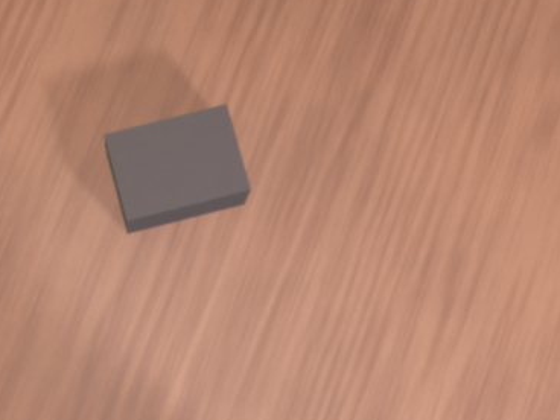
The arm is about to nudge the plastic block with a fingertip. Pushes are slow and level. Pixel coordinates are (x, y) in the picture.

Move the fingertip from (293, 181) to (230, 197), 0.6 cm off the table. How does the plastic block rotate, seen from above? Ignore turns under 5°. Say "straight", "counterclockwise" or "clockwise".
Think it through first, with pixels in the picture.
In the picture, it goes mostly left.
The center of mass is at (176, 170). Projected to the push's height, it's at (175, 174).
The push's line passes below the center of mass.
Pushing left, below the center of mass, turns it clockwise.
Answer: clockwise
